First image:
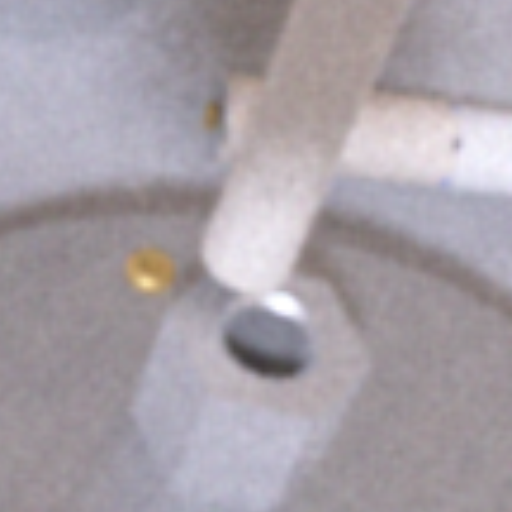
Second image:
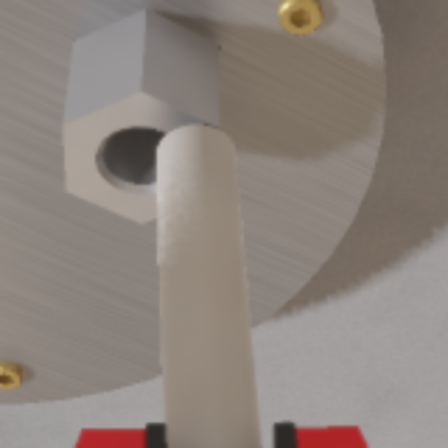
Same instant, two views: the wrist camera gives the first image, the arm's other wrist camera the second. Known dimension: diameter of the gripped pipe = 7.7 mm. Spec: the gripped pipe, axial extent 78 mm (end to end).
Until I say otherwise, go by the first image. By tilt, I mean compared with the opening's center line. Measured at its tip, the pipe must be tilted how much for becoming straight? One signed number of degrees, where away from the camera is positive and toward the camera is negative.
+2.1°
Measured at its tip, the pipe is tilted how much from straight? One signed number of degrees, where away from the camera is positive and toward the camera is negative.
-2.1°
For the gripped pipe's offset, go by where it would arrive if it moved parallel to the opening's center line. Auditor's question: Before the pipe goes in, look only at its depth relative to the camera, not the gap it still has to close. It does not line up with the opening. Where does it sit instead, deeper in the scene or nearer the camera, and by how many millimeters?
Deeper in the scene, 5 mm
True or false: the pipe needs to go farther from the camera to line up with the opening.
False
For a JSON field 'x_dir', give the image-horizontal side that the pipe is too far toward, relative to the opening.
left
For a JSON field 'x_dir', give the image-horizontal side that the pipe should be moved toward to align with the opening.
right
